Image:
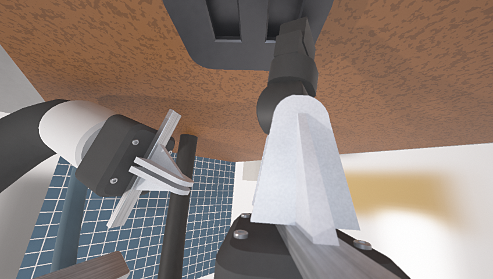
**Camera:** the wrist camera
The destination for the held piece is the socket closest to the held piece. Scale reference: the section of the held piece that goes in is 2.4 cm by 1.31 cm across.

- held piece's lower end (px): [299, 36]
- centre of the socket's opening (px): [282, 21]
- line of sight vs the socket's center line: 40°

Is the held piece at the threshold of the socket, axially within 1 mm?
no
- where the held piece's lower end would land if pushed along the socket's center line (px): [299, 23]
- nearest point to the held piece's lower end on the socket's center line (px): [282, 34]

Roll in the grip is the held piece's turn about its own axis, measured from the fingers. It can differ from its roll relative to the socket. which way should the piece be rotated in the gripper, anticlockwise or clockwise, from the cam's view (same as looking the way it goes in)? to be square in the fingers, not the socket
clockwise

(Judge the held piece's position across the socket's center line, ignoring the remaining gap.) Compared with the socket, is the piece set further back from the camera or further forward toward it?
Further back

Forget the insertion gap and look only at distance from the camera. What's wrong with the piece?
Too far from the camera.

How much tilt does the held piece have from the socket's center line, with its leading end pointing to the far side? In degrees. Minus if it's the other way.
-8

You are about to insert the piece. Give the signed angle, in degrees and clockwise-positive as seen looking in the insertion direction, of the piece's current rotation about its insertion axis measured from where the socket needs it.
-29°

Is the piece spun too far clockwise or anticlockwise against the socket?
anticlockwise
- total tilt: 11°
